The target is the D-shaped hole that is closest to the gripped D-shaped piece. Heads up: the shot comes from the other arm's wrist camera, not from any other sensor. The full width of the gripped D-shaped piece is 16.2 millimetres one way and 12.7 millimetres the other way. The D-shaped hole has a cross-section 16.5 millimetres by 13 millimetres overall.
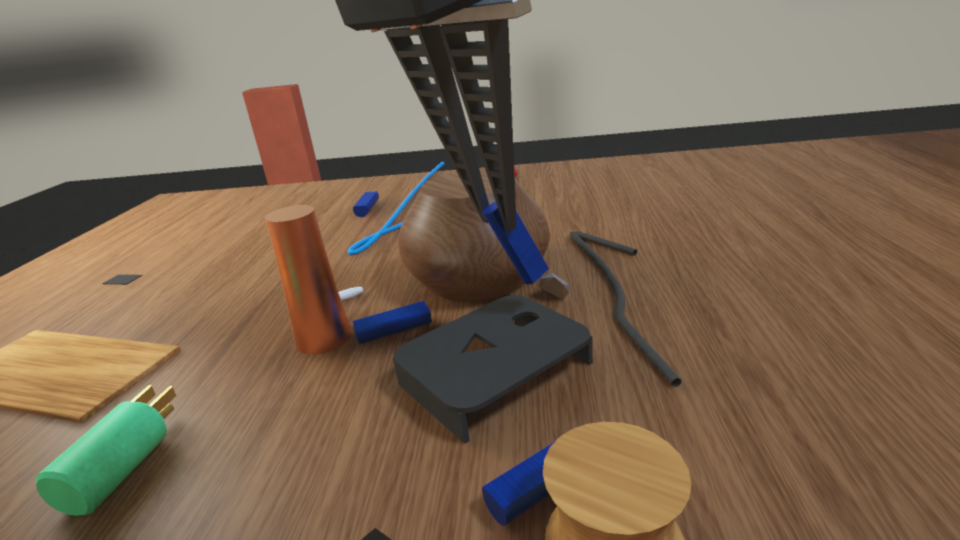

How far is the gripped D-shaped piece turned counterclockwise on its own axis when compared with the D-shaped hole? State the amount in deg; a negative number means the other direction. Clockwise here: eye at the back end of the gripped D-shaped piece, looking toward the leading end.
0

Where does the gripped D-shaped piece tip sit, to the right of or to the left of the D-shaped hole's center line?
right

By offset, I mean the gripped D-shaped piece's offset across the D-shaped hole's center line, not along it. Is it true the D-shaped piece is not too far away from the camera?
No

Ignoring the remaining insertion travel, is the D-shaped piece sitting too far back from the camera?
Yes.

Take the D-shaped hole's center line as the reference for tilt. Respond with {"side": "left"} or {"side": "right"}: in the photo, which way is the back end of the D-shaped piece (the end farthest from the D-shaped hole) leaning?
{"side": "left"}

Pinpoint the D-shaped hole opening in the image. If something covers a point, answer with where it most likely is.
(526, 318)

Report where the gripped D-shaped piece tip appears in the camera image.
(536, 275)

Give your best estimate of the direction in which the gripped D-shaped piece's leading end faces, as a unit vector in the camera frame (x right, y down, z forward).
[0.50, 0.79, 0.36]

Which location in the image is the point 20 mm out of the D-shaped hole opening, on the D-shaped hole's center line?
(523, 287)

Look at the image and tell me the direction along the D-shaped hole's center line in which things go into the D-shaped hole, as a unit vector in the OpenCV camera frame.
[0.10, 0.90, 0.43]

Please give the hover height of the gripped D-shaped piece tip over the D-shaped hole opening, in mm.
22

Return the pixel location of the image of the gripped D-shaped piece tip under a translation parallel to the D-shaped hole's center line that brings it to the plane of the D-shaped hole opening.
(538, 309)
